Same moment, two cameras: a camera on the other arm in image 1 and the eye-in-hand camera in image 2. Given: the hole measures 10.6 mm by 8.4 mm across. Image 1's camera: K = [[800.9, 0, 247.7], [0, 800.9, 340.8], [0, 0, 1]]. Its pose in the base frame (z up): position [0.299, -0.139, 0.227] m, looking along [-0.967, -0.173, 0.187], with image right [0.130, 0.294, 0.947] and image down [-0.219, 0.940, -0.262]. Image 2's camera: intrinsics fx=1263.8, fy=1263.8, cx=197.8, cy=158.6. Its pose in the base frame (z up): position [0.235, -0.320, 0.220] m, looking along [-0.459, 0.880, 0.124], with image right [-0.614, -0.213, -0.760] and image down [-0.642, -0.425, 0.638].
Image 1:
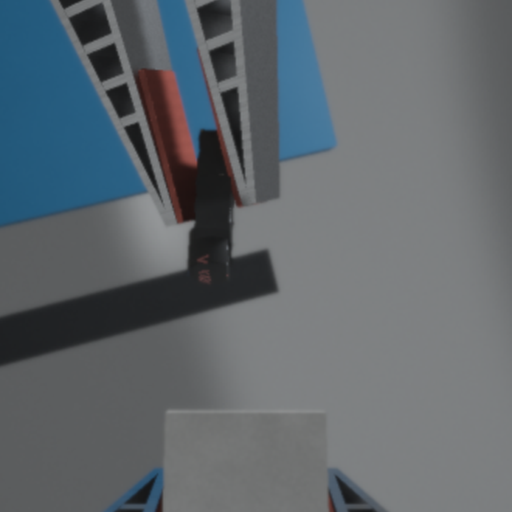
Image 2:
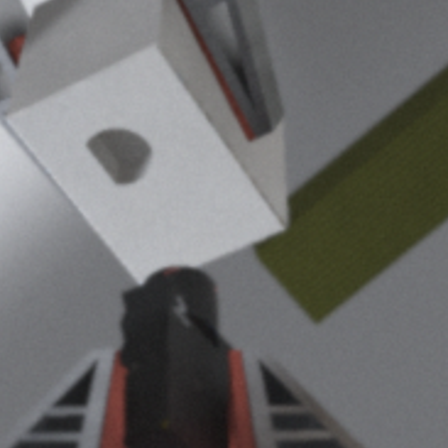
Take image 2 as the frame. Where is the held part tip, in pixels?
(179, 290)
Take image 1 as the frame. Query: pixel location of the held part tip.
(212, 273)
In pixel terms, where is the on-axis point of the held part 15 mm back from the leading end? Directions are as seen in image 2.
(179, 382)
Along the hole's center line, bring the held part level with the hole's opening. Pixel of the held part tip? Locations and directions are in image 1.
(211, 423)
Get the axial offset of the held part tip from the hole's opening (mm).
29.4
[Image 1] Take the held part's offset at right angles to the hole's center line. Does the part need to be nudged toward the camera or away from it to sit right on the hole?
Toward it
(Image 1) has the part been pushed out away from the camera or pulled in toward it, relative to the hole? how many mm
pushed out away from the camera, 5.1 mm
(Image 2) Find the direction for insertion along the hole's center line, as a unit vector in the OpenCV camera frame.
[0.02, -0.60, 0.80]
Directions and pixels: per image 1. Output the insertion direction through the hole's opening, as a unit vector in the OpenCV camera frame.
[0.00, 0.98, -0.22]
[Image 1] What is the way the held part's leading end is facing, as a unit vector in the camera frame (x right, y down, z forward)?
[-0.03, 0.94, -0.33]
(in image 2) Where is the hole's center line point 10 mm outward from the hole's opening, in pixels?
(113, 198)
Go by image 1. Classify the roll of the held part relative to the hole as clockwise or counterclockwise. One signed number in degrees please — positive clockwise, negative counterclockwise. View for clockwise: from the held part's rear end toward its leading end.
+1
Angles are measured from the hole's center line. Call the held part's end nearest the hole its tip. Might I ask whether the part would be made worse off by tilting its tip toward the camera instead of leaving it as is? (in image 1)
Yes
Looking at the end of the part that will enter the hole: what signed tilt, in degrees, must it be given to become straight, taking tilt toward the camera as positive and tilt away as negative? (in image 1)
-6°
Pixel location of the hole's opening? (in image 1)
(258, 420)
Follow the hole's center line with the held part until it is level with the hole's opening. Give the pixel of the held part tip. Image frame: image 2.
(185, 157)
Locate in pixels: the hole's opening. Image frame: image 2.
(118, 157)
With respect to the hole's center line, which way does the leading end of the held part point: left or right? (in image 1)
left
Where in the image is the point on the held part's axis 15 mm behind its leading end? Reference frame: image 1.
(215, 205)
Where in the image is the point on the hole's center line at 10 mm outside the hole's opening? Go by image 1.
(258, 366)
